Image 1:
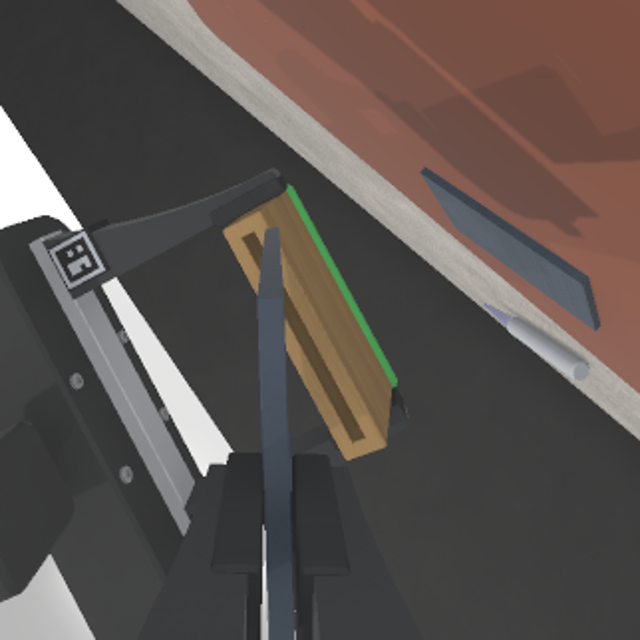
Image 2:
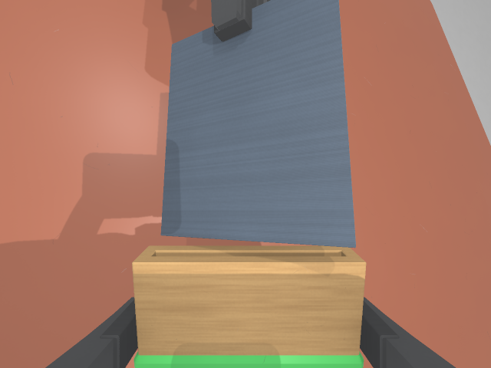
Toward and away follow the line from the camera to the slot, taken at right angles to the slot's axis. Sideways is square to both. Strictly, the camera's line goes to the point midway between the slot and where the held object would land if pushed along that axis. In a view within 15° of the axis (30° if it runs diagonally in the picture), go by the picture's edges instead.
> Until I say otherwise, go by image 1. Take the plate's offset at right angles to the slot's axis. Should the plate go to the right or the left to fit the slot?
It should go to the right.
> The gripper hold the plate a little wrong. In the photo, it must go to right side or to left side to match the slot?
Right side
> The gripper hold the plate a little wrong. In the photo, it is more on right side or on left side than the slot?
Left side
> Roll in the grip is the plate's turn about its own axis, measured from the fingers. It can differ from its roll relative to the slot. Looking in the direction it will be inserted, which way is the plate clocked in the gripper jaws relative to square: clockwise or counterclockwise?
Counterclockwise
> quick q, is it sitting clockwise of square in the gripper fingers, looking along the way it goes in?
no
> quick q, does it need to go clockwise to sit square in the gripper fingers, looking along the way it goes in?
yes
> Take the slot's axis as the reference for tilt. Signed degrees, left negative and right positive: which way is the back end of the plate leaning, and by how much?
+10°
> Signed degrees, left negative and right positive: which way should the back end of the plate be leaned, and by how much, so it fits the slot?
-10°
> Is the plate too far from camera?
Yes
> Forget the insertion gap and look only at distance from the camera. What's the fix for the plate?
Move it toward the camera.
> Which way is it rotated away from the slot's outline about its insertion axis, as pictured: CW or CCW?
CW
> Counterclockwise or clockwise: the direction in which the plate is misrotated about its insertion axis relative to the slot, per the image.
clockwise
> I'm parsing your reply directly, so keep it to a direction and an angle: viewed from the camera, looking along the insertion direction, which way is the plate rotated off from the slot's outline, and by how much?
clockwise 27°
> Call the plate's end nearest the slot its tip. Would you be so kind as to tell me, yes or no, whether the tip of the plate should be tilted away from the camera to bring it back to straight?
No
